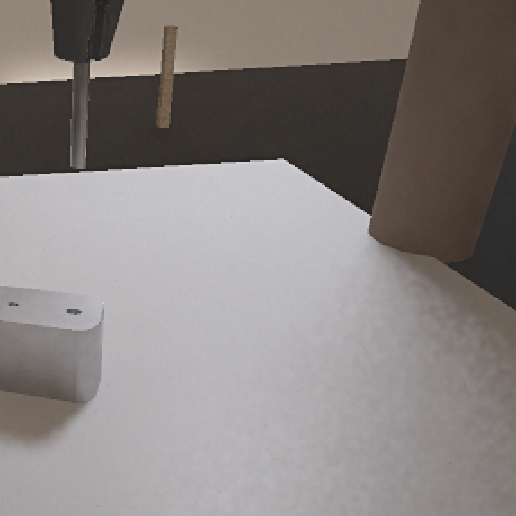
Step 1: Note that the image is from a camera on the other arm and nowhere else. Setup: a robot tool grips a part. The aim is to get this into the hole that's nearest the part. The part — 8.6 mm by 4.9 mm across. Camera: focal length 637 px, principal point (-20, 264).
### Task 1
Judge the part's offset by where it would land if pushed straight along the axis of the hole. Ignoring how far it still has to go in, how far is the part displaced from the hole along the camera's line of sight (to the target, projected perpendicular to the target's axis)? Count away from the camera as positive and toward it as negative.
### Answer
+5.4 mm
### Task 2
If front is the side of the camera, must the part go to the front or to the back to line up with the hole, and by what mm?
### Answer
To the front, 5.4 mm.
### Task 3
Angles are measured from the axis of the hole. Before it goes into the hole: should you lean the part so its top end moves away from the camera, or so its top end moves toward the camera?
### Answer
away
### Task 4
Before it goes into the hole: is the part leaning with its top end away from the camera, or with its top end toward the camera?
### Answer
toward
